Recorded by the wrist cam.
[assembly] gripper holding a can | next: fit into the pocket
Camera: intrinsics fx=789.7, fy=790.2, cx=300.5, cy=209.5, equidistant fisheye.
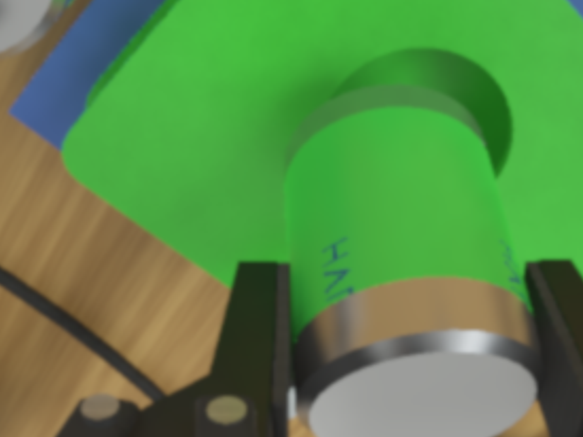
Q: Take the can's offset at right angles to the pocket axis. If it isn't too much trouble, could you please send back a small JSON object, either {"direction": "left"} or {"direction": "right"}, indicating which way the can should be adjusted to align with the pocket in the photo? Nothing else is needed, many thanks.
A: {"direction": "right"}

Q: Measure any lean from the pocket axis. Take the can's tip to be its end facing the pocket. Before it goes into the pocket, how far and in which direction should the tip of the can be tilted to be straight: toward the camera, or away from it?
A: 15.5° away from the camera

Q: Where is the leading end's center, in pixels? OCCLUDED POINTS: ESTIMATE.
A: [383, 155]

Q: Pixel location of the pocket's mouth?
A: [417, 140]

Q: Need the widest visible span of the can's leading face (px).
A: 177

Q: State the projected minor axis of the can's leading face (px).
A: 126

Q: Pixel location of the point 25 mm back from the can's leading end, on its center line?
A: [400, 260]

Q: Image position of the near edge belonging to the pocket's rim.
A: [395, 50]

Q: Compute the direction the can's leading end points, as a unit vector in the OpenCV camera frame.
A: [-0.05, -0.74, 0.67]

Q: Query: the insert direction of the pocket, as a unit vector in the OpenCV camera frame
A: [-0.01, -0.54, 0.84]

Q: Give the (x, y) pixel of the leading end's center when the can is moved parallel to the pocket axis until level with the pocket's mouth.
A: [380, 141]

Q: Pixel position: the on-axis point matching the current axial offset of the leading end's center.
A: [421, 153]

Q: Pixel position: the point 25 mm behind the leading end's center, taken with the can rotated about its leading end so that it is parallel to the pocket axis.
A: [398, 230]
